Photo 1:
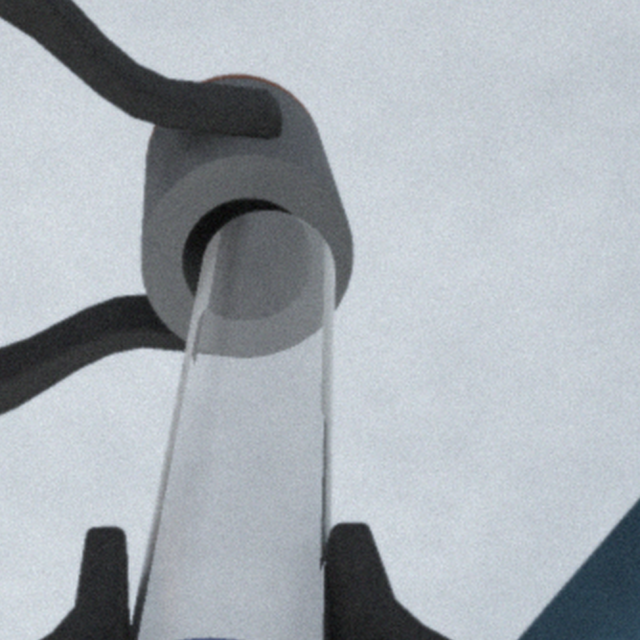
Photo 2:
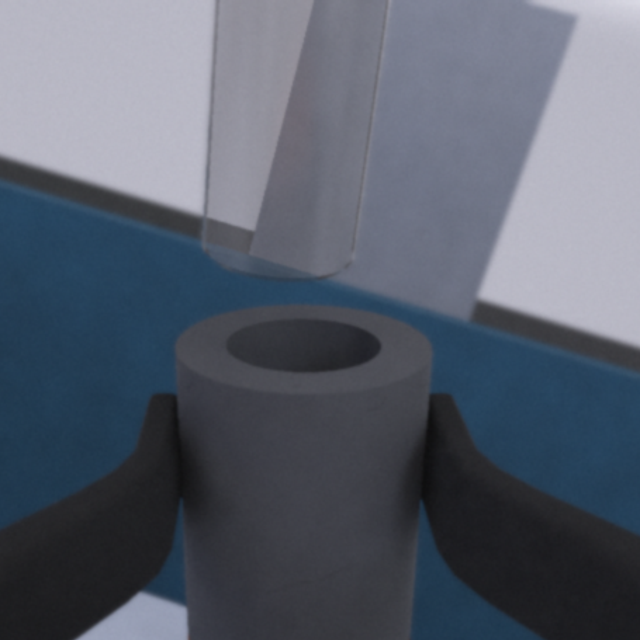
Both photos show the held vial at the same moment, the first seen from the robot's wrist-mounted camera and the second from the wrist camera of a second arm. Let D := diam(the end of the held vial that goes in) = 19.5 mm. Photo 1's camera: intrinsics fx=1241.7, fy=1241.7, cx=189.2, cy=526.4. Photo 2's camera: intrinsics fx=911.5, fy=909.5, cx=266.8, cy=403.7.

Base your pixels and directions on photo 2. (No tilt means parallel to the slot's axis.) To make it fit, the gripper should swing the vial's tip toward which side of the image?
Right
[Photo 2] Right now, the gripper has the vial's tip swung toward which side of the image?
Left
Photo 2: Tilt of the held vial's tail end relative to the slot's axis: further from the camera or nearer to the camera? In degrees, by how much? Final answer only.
6 degrees nearer
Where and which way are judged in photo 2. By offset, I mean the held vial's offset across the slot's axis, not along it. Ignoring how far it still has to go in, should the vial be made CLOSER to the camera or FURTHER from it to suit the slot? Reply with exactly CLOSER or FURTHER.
CLOSER
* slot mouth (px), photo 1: (247, 261)
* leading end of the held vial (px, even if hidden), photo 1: (268, 270)
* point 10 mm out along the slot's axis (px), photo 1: (250, 287)
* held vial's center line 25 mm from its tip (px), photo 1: (259, 356)
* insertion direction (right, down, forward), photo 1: [-0.01, -0.56, 0.83]
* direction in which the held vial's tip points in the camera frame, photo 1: [0.10, -0.62, 0.78]
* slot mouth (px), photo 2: (303, 343)
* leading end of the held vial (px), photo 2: (277, 255)
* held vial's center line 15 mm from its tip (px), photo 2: (289, 137)
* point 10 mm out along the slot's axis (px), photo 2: (304, 269)
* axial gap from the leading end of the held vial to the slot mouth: 11 mm
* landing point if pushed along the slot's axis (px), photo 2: (277, 338)
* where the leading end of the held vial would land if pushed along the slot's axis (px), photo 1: (263, 242)
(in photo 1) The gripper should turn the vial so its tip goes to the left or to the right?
So the tip goes to the left.
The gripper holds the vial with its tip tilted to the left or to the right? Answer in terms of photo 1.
The tip is tilted to the right.
